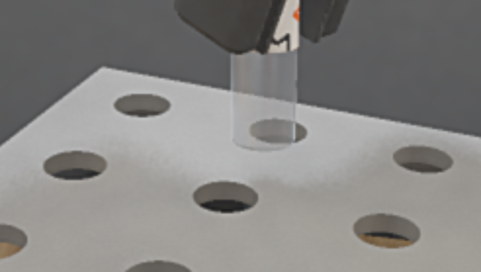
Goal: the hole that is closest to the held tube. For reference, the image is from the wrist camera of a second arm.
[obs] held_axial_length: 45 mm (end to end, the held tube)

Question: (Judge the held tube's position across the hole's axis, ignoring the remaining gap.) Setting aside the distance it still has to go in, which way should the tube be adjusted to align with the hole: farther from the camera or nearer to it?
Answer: Nearer
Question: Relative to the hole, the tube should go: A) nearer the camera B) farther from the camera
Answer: A
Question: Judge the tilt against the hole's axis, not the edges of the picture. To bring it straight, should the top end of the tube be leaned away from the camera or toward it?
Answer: Lean it 8.7 degrees toward the camera.
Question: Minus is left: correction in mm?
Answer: -8.1 mm
